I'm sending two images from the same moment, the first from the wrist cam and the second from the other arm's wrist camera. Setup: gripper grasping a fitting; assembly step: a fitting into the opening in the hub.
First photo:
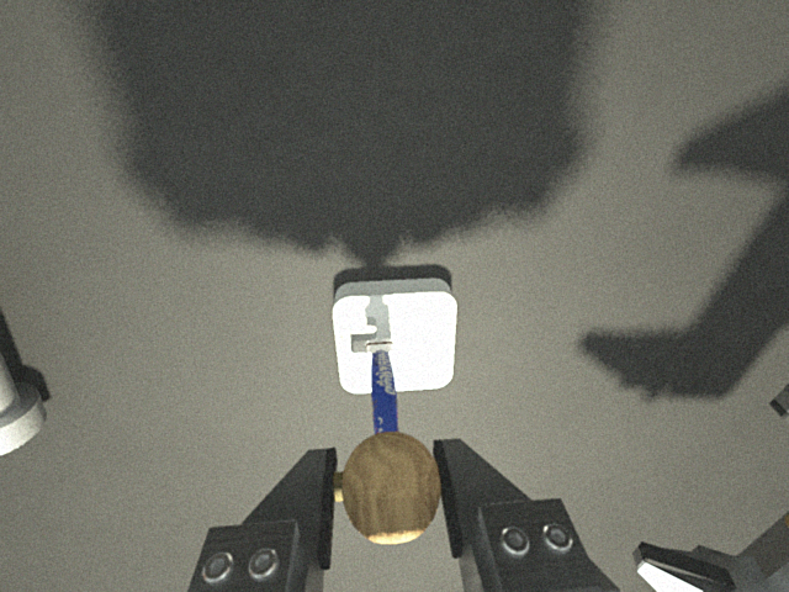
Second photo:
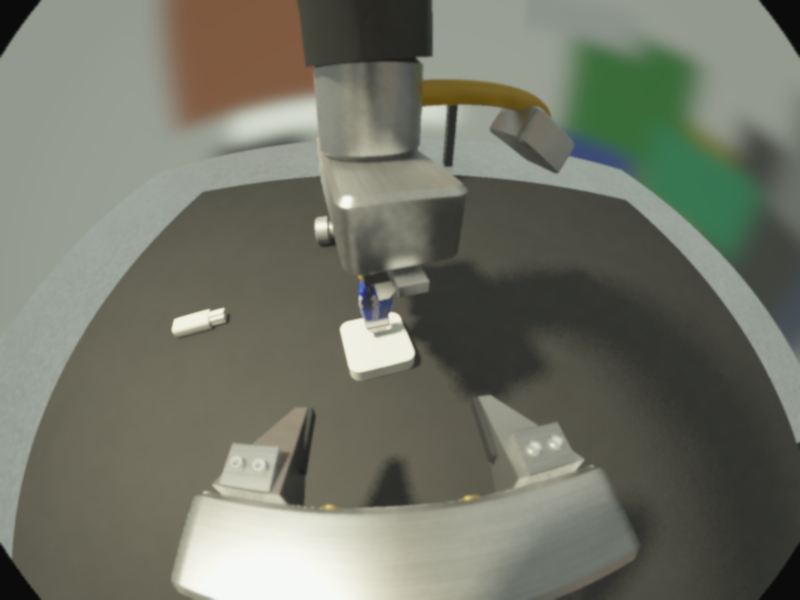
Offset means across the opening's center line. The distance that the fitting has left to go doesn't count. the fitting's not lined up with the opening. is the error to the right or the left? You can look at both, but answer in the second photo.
to the left
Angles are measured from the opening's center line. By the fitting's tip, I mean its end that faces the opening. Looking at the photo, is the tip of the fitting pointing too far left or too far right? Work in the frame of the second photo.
It's pointing too far left.
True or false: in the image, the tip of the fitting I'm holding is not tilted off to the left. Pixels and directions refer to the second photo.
False
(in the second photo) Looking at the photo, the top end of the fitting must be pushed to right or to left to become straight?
left
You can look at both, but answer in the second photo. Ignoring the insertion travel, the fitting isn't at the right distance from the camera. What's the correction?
Move it farther from the camera.
